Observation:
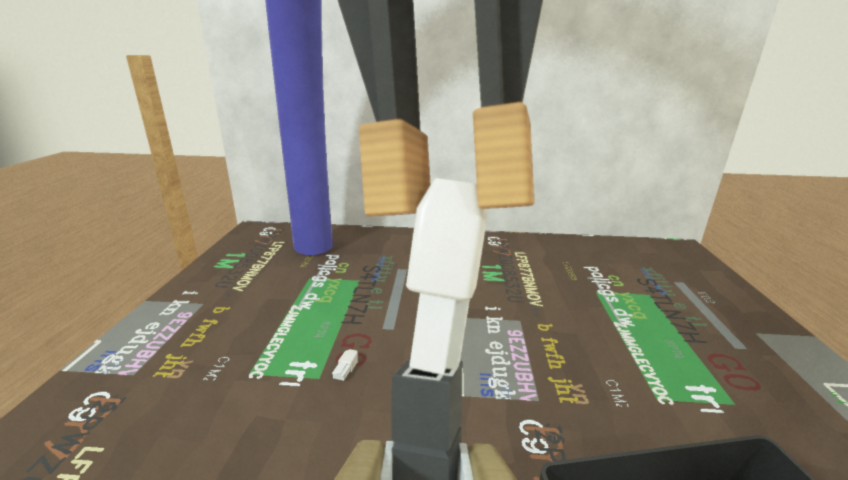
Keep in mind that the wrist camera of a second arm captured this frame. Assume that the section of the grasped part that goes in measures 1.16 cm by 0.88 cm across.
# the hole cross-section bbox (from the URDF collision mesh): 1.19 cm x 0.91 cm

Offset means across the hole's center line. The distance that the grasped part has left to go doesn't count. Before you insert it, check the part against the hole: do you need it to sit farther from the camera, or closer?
Farther
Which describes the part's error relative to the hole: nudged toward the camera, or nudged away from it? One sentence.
It's nudged toward the camera.
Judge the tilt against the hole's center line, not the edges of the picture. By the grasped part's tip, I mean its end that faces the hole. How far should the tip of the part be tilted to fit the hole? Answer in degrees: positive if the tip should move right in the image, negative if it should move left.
+8°
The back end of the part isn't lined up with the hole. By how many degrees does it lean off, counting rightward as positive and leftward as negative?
+8°
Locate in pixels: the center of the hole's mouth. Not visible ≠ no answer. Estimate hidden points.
(429, 367)
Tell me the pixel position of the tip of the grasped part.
(431, 360)
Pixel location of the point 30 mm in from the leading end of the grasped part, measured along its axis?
(453, 214)
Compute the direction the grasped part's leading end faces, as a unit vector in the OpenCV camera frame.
[-0.14, 0.98, 0.11]
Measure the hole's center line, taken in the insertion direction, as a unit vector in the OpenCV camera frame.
[-0.01, 1.00, 0.08]
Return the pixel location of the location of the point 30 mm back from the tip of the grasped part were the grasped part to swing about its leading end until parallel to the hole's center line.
(433, 212)
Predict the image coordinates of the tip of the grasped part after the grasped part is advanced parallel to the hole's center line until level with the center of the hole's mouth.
(431, 396)
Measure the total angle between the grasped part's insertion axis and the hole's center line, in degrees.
8°
